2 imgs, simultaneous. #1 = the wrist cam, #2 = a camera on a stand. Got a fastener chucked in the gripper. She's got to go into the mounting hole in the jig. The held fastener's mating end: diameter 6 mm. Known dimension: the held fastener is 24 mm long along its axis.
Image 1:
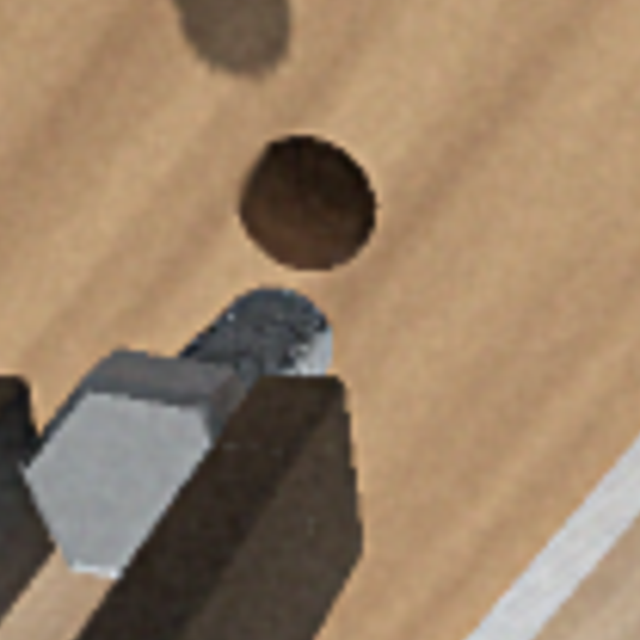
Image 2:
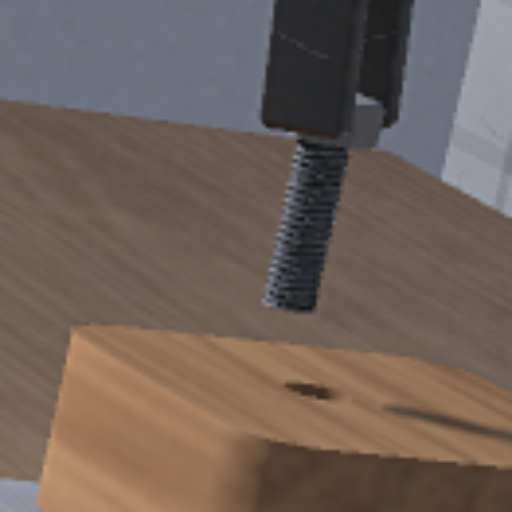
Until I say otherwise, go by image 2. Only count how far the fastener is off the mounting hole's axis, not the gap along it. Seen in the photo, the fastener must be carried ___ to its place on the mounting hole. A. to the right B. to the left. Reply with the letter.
A
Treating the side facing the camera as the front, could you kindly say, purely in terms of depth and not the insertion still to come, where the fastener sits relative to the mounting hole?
Behind it
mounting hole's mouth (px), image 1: (306, 203)
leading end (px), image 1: (278, 339)
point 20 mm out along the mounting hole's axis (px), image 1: (195, 305)
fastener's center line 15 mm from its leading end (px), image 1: (191, 428)
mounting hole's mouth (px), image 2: (317, 392)
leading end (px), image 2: (288, 307)
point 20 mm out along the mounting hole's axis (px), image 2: (357, 211)
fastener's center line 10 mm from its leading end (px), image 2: (308, 217)
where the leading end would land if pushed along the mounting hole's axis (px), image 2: (272, 379)
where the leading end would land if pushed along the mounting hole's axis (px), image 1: (318, 297)
